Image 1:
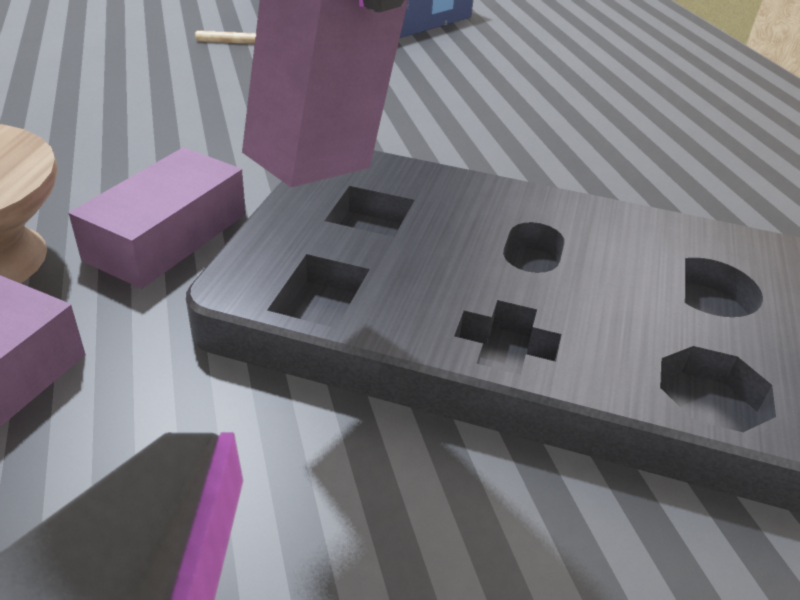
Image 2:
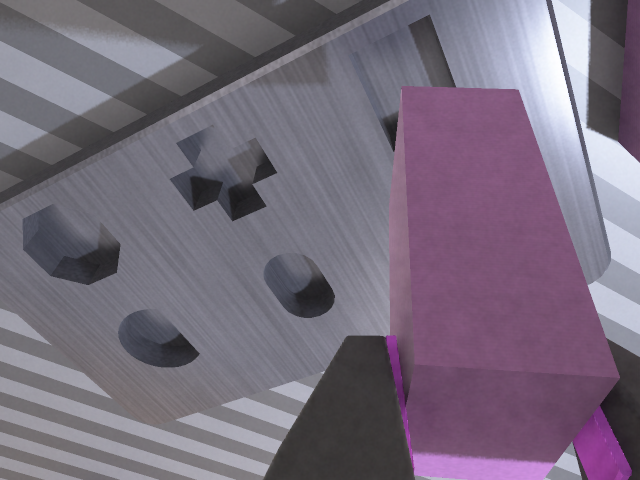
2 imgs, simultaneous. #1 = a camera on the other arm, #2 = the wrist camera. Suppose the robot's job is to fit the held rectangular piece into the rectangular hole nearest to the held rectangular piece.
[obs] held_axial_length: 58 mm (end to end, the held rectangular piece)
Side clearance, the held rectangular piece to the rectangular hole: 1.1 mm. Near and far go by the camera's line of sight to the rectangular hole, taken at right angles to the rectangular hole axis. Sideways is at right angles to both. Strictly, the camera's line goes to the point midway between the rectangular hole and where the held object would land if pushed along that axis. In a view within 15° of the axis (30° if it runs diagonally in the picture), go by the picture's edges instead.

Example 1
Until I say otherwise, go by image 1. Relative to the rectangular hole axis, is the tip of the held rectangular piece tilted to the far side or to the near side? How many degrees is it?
near side, 3°

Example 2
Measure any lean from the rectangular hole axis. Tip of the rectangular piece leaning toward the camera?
Yes

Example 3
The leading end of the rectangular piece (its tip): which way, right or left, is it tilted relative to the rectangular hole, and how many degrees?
Left, 10°

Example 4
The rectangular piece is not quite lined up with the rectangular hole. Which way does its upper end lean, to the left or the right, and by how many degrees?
To the right, 10°

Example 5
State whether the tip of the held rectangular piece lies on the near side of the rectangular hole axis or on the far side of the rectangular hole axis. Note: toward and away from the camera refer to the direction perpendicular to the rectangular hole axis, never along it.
near side

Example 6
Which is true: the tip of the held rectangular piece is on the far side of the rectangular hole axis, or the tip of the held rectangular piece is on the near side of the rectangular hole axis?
near side

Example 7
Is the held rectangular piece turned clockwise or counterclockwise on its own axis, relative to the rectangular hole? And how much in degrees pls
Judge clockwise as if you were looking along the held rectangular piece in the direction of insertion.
clockwise, 27°

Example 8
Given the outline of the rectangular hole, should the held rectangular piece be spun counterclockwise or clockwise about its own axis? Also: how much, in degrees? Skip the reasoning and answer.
counterclockwise, 27°

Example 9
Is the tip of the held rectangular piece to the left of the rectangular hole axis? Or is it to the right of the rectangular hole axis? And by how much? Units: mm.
left, 3 mm

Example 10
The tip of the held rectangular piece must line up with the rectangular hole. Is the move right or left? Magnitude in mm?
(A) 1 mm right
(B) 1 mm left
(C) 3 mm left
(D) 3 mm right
D
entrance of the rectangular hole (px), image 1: (320, 288)
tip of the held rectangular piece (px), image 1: (307, 160)
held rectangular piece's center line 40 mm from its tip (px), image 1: (332, 15)
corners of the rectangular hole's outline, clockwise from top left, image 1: (306, 253), (370, 269), (336, 328), (266, 310)
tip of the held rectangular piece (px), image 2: (446, 154)
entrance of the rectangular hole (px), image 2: (410, 88)
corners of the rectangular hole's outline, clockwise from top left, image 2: (348, 55), (429, 14), (468, 119), (393, 152)
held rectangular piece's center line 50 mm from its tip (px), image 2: (478, 377)
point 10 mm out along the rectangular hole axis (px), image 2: (414, 101)
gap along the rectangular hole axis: 47 mm
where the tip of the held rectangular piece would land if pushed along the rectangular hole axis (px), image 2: (415, 77)
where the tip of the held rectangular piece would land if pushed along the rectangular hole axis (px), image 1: (310, 291)

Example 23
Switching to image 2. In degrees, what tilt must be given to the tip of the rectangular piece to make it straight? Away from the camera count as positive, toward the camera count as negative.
+7°

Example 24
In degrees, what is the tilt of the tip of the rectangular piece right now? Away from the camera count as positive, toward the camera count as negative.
-7°
